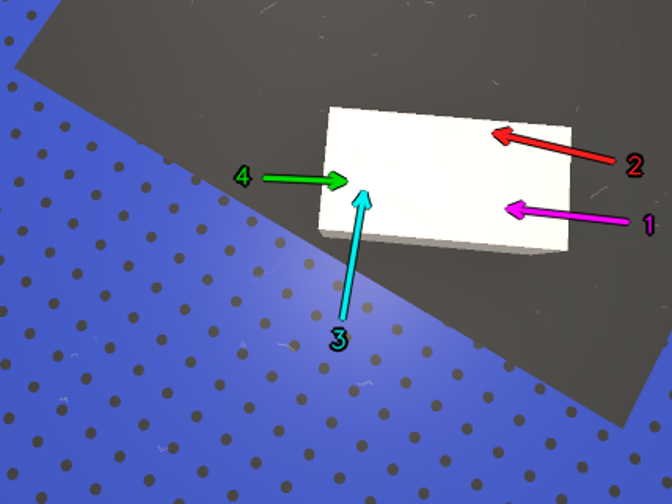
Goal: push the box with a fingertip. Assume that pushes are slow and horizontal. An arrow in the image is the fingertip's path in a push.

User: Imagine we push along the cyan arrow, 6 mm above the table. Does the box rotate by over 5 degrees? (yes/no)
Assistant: yes
